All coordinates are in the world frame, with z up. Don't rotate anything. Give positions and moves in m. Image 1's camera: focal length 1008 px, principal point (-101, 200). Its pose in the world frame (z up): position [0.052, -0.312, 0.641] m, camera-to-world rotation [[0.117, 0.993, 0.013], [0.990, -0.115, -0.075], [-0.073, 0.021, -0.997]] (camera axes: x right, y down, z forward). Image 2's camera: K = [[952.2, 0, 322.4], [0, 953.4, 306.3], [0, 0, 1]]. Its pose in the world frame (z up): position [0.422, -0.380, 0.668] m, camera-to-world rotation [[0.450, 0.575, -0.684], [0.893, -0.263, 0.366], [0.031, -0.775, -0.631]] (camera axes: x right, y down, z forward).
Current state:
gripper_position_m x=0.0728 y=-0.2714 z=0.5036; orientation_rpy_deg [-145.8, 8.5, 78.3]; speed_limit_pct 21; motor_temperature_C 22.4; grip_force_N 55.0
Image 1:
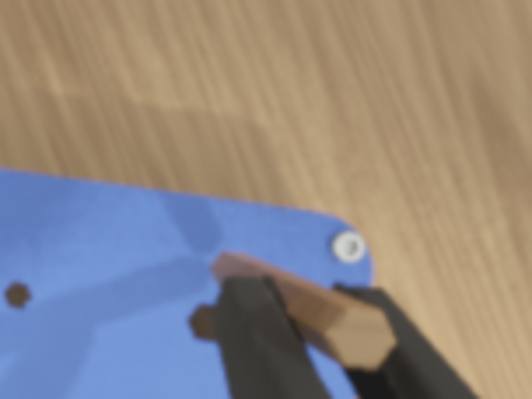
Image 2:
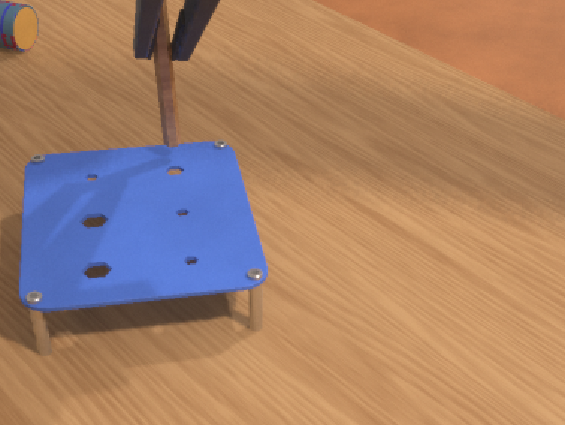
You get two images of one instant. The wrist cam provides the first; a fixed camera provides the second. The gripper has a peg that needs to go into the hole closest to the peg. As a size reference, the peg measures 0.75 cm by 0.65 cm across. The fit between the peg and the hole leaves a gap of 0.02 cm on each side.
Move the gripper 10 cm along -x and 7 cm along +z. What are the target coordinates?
x=-0.0272 y=-0.2714 z=0.5736

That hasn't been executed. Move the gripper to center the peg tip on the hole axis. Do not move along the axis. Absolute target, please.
x=0.0828 y=-0.2746 z=0.5036
